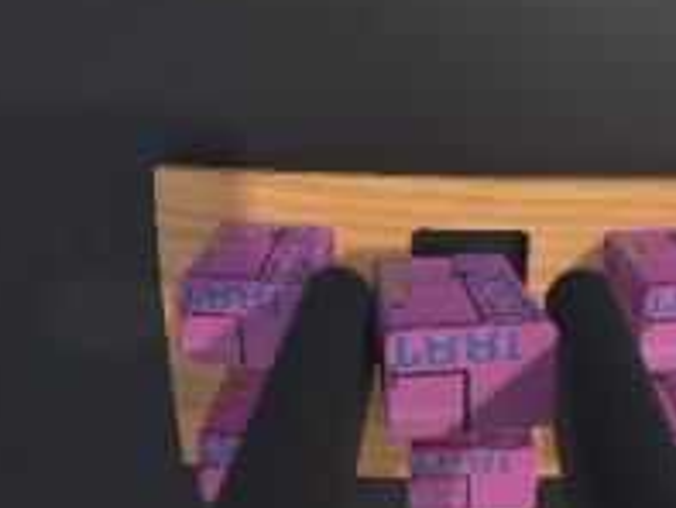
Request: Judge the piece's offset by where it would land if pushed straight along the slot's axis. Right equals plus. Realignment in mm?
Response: 6 mm
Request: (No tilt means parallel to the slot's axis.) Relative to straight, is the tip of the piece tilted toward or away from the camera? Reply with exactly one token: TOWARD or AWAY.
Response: AWAY
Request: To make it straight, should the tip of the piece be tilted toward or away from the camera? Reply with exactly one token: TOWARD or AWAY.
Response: TOWARD
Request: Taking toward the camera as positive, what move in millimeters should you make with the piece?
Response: -3 mm
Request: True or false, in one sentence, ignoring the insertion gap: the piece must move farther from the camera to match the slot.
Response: True, it must move farther from the camera.
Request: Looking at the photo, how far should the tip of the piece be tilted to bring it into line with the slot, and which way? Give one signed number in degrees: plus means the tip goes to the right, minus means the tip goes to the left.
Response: 7°
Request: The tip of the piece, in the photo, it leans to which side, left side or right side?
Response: left
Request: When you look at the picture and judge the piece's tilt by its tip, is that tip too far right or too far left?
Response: The tip is too far left.
